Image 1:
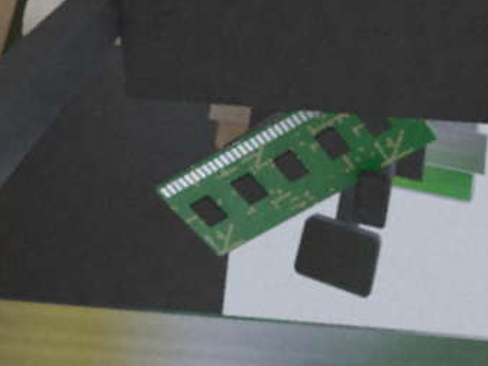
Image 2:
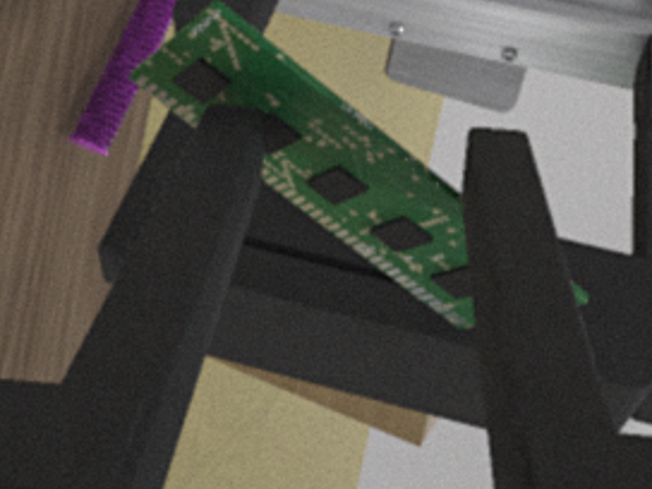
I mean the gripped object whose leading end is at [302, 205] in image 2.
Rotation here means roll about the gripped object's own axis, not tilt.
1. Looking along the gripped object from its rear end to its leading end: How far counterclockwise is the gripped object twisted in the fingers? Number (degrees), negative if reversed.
-21.2

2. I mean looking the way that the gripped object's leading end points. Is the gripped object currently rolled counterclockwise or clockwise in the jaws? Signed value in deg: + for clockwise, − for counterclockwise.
+21.2

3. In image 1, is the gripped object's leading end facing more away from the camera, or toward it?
Toward

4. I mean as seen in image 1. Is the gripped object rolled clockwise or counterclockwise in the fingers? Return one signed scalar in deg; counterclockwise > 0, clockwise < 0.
+21.2

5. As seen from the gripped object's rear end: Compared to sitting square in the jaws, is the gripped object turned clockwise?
Yes
